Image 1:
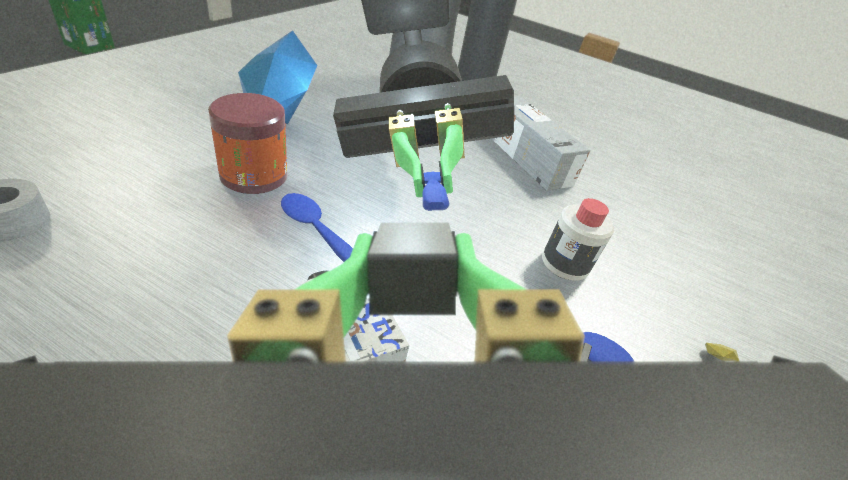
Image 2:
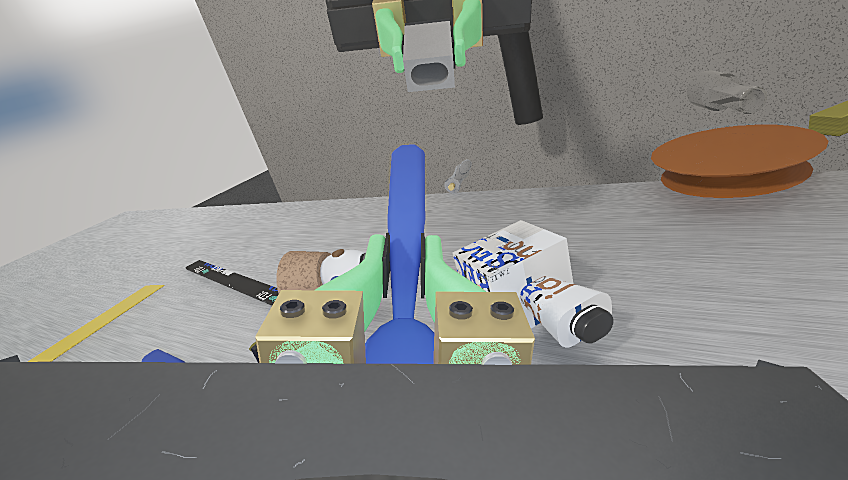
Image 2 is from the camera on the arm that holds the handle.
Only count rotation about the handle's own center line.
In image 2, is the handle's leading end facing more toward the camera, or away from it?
Away
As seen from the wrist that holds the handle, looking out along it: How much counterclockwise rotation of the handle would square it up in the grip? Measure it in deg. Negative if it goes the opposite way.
-5
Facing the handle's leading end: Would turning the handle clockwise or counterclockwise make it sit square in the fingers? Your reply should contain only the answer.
Counterclockwise
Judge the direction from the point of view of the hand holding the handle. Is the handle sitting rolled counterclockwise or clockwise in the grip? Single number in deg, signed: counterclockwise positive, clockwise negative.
5
